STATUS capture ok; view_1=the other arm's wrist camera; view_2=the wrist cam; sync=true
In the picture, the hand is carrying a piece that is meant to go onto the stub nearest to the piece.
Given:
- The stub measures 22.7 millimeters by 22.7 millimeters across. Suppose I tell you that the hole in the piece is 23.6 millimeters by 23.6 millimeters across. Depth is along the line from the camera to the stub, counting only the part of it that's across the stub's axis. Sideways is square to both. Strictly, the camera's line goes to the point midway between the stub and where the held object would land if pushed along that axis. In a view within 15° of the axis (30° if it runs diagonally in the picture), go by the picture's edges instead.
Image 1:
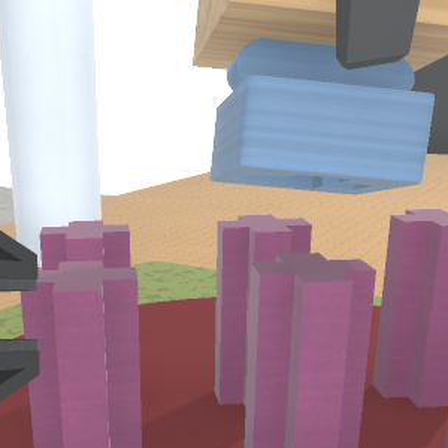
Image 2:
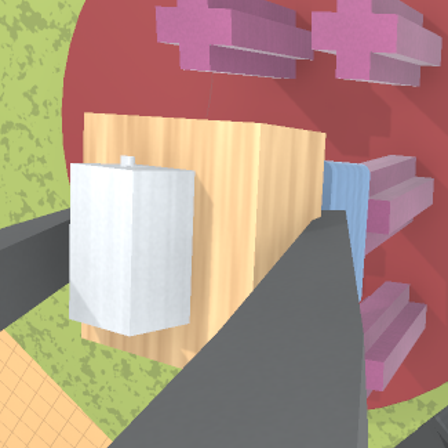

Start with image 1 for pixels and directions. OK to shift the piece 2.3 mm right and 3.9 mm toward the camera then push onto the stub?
Not yet. Tilt the piece's back end 3° left and 14° toward the camera, pivoting on its leading end. Then make that move, and guide it straight on.
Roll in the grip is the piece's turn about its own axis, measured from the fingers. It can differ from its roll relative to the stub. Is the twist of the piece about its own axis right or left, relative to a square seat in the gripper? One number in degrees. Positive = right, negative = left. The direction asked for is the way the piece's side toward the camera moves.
-5
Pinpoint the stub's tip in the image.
[311, 266]
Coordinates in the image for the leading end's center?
[305, 182]
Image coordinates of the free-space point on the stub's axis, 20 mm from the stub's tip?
[318, 163]
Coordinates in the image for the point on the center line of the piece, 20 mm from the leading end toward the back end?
[318, 76]
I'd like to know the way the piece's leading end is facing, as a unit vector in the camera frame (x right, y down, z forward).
[-0.08, 0.98, 0.16]
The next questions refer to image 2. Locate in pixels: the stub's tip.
[349, 213]
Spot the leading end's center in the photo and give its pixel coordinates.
[308, 228]
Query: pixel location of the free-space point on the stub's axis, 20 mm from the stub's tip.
[317, 228]
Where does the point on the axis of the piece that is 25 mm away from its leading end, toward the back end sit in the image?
[231, 235]
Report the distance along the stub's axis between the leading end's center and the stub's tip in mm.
16.0 mm
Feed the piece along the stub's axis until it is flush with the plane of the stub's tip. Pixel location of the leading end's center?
[334, 216]
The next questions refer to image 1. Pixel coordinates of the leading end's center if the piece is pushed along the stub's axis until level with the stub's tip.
[300, 261]
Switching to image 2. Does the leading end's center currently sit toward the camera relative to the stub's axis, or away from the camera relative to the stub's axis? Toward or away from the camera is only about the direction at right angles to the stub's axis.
Away
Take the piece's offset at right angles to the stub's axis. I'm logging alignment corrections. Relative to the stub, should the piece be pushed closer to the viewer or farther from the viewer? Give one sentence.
It should be pushed closer to the viewer.
